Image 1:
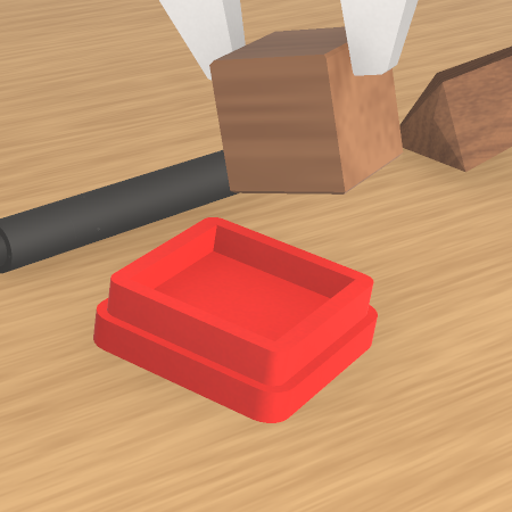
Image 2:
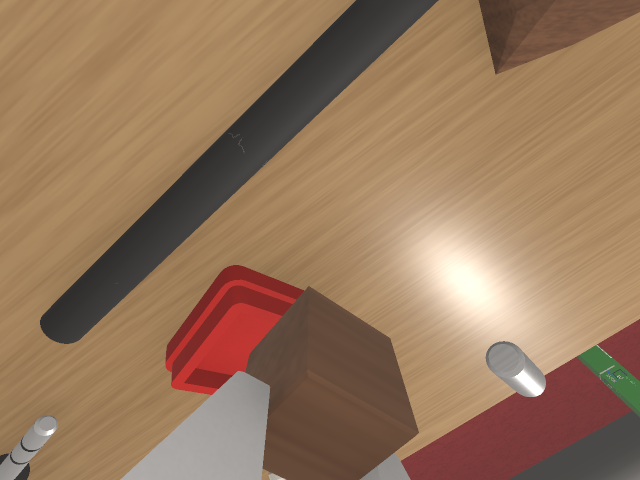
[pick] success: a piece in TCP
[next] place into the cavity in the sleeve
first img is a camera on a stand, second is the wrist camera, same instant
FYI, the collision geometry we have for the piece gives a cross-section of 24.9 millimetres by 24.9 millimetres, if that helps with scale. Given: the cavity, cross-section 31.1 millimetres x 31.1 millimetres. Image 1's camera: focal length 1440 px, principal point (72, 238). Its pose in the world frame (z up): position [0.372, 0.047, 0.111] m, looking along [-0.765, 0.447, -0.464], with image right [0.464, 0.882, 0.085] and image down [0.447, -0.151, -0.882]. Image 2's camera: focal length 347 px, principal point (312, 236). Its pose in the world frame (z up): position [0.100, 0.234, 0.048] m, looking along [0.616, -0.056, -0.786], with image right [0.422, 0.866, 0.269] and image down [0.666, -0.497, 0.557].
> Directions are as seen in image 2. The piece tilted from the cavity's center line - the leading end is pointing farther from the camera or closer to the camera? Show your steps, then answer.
If it were straight, the piece would be seen about 54° from end-on
It's seen about 41° from end-on
Its rear end leans 54 - 41 = 13° closer to the camera, so its leading end points farther from the camera
Answer: Farther

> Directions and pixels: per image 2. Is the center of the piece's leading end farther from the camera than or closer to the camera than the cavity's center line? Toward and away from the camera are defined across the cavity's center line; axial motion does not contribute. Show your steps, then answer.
Image 2: leading end at (319, 344), cavity at (257, 360)
Image 1: leading end at (317, 174), cavity at (243, 279)
Let g be the gap along the axis, d the offset away from image 2's camera, and s the offset to the right in image 2
s ≈ 17.3 mm
In image 2 it looks -0.3 mm out along the axis: 0.81 g + 0.58 d - 0.06 s = -0.3
In image 1 it looks 22.5 mm out along the axis: 0.88 g - 0.45 d + 0.15 s = 22.5
Solving: g = 13.6 mm, d = -17.7 mm
Answer: Closer

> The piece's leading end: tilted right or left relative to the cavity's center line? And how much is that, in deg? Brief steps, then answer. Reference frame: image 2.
Leading end at (319, 344)
20 mm back along its center line: (320, 414)
If it were straight, that would be at (346, 422)
The difference has a component of 24.0 px left
At about 4.98 px/mm, that's 24.0 / 4.98 = 4.8 mm
Its rear end leans asin(4.8 / 20) = 14° that way, so its leading end points right
Answer: Right, 14 deg

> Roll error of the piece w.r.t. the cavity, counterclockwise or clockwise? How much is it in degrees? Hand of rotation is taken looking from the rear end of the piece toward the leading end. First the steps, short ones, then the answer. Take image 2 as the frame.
Across its leading end, its midline runs from (280, 321) to (355, 365)
Matched to the cavity, that would run from (280, 321) to (355, 365)
So it's rolled about 0°
Answer: 0 deg

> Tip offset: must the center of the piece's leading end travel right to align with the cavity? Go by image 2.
No

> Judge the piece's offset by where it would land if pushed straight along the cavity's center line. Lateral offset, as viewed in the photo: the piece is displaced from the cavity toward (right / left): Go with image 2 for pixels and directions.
Right

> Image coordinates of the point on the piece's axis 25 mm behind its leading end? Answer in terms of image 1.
(299, 50)

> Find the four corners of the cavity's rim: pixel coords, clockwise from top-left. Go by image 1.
(129, 278), (216, 224), (355, 279), (275, 341)

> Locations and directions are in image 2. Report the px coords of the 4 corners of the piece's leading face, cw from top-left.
(309, 287), (385, 336), (327, 392), (253, 351)

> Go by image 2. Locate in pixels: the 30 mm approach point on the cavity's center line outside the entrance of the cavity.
(275, 467)

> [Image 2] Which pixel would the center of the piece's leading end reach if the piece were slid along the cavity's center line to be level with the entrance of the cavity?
(305, 305)

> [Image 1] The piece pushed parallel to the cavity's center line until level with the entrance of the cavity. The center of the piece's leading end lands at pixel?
(306, 235)

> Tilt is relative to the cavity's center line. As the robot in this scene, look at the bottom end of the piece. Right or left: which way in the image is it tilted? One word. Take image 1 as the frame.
right

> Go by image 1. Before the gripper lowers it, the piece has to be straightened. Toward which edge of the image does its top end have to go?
Right
